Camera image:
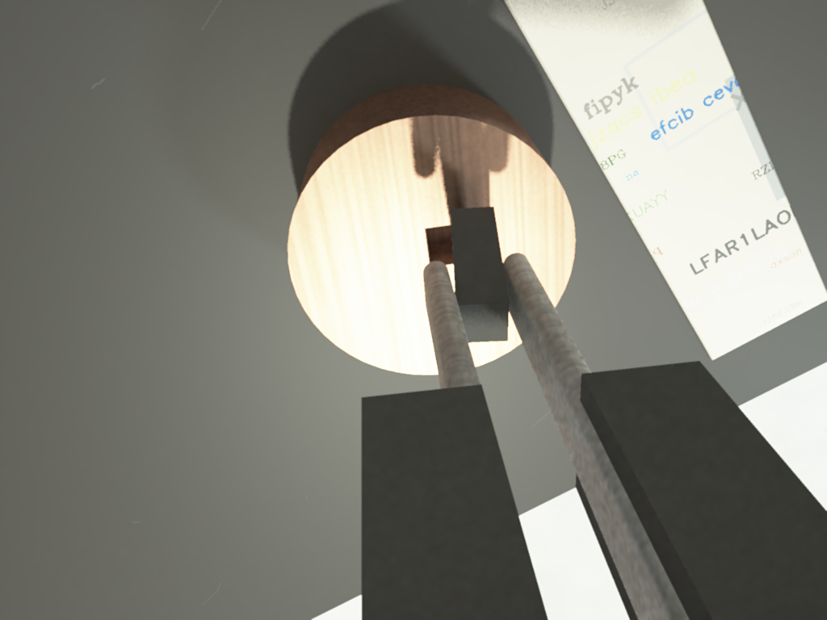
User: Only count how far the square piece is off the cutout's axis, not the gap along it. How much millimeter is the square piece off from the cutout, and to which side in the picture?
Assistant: 6 mm to the right

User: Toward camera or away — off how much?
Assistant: 6 mm toward the camera.

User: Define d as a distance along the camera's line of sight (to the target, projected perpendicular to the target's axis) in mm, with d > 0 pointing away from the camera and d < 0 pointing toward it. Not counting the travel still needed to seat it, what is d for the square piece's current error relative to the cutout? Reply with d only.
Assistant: -6

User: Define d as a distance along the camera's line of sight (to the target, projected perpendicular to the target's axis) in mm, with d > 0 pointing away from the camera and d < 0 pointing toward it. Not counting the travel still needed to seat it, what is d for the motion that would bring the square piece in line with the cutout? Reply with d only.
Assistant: 6

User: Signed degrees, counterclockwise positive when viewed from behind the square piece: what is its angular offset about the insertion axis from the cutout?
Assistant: -2.8

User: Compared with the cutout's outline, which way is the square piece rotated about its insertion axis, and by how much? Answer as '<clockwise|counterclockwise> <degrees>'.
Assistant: clockwise 2.8

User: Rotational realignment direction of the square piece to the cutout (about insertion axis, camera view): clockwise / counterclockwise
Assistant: counterclockwise

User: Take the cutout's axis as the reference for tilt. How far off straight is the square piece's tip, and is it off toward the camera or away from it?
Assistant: 5.9°, toward the camera

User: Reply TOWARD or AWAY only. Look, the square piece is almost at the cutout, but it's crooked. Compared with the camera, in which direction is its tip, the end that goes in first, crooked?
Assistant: TOWARD

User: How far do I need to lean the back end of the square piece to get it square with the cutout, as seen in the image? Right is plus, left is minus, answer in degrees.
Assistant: 5.3°
